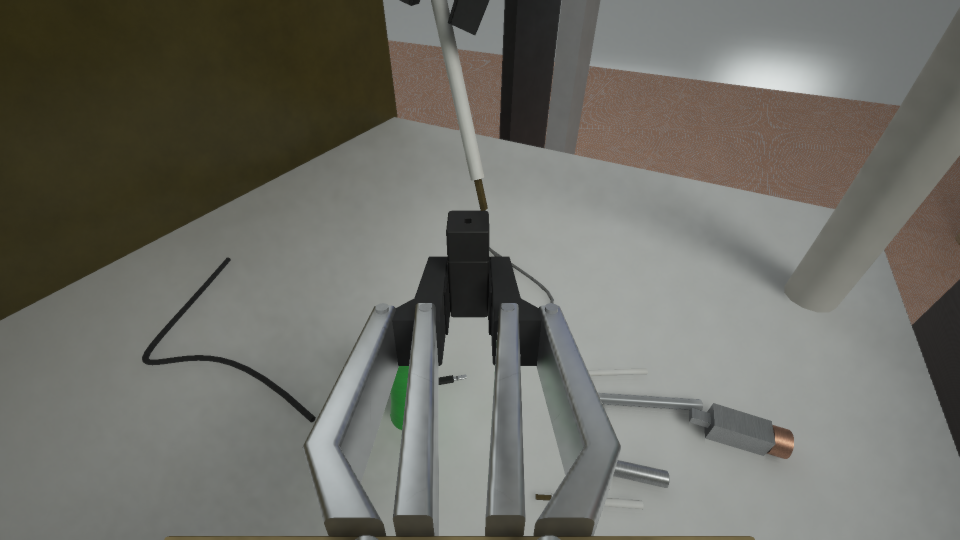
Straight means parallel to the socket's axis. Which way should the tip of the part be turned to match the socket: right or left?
Left
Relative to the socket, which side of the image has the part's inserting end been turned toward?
Right
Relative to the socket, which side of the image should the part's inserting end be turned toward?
Left
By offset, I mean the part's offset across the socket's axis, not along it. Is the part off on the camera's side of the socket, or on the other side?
the other side
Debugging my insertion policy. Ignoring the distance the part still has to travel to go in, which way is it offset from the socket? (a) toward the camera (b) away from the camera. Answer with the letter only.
b
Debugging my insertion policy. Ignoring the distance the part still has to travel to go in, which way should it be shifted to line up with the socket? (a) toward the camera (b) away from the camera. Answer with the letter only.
a
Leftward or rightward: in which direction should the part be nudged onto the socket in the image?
Leftward
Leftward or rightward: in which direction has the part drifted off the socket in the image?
Rightward
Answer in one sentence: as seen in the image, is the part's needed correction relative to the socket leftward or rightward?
Its needed correction is leftward.
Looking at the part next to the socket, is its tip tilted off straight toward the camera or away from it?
Its tip is tilted off toward the camera.
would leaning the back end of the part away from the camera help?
no
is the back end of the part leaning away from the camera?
yes
